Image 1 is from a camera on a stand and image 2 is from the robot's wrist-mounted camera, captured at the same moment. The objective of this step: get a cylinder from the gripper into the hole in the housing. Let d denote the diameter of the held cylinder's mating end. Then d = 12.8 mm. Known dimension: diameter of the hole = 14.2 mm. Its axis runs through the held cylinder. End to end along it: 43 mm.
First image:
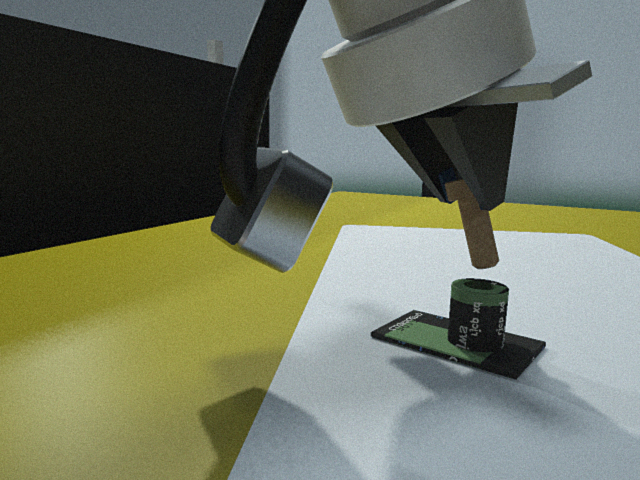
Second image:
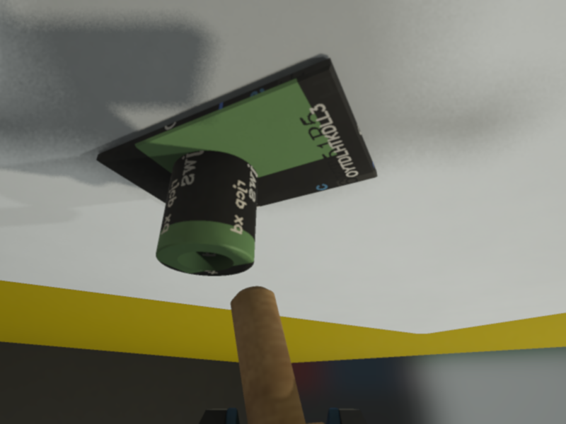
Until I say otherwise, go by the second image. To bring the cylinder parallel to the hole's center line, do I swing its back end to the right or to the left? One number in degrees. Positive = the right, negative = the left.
-12

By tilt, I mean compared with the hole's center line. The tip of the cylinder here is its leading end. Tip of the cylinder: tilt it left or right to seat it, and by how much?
Right by 12°

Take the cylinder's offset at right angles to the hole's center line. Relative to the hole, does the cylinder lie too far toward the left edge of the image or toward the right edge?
It lies too far toward the right edge.

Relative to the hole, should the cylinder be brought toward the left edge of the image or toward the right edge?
It should be brought toward the left edge.

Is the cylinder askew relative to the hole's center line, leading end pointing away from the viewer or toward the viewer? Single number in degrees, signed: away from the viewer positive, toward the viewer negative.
12

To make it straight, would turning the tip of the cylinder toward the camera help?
Yes

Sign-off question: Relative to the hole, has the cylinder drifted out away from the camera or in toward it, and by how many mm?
Out away from the camera, 11.8 mm
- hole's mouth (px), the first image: [479, 285]
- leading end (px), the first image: [486, 267]
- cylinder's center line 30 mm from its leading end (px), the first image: [472, 205]
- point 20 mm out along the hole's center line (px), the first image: [483, 241]
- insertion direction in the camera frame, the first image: [-0.02, 0.98, 0.19]
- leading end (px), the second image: [251, 293]
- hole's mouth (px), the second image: [206, 261]
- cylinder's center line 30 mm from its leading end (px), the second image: [274, 410]
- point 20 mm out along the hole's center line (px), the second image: [196, 345]
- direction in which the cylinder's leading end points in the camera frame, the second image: [-0.23, -0.76, 0.61]
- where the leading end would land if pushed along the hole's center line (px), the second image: [252, 278]
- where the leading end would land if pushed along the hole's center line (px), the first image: [485, 276]
